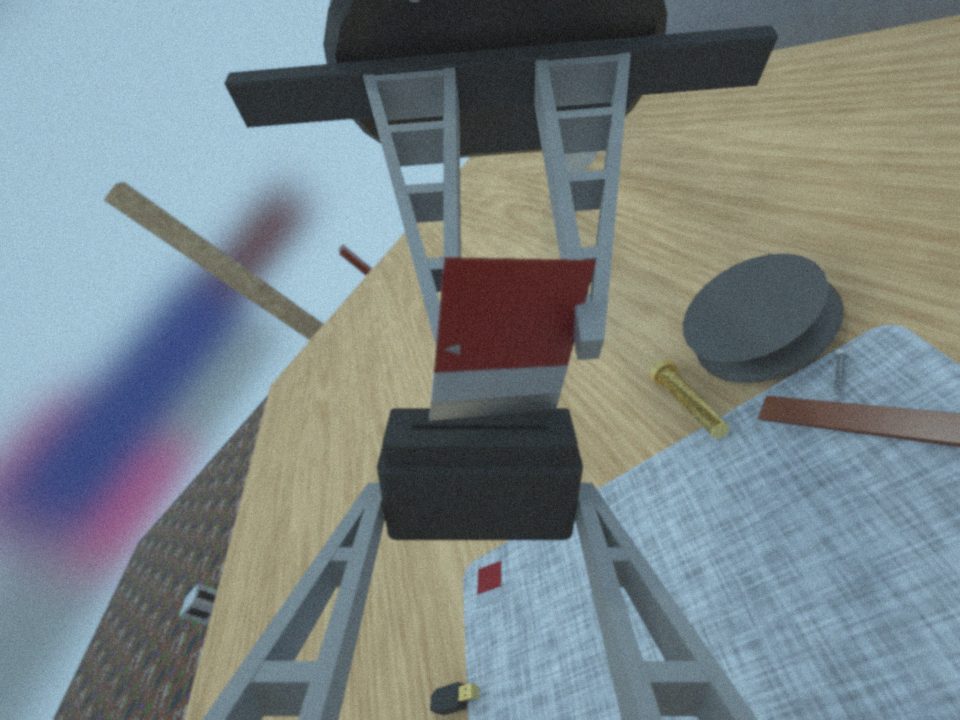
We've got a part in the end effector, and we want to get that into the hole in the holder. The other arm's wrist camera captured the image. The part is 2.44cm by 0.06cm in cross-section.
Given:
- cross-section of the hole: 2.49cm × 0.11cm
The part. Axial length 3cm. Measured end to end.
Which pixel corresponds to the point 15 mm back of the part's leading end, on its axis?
(508, 343)
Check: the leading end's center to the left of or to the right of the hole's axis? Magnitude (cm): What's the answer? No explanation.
0.28 cm right
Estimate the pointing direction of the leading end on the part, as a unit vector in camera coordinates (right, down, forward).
[-0.13, 0.83, 0.54]
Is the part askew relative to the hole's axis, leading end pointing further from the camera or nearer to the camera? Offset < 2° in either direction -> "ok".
ok
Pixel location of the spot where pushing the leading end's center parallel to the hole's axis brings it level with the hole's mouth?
(495, 426)
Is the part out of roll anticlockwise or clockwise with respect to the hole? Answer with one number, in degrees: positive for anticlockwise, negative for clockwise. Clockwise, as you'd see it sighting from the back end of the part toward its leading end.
16
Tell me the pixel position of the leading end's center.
(495, 413)
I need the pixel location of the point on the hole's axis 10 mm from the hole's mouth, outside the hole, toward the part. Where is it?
(479, 382)
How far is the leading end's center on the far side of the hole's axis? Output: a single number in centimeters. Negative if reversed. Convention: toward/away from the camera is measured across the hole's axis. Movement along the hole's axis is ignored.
0.01
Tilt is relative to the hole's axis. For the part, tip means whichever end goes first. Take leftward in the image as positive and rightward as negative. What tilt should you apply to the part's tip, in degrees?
-7°
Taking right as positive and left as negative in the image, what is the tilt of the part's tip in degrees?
-7°
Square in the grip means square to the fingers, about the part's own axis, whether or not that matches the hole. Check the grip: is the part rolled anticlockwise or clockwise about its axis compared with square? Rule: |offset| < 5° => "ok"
Anticlockwise
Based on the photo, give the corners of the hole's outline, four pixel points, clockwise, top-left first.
(413, 424), (546, 424), (547, 428), (412, 428)
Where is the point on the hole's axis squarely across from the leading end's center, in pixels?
(479, 413)
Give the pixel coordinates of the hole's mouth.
(479, 426)
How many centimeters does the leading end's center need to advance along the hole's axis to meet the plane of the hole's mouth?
0.29 cm
